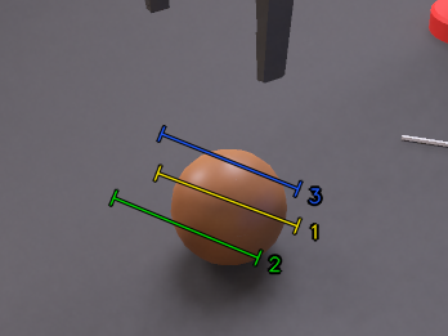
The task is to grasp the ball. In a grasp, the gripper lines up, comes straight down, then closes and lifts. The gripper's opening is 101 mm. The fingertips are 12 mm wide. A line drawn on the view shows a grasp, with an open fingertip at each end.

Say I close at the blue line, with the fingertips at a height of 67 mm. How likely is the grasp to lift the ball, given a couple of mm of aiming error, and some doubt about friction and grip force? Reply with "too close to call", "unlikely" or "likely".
unlikely
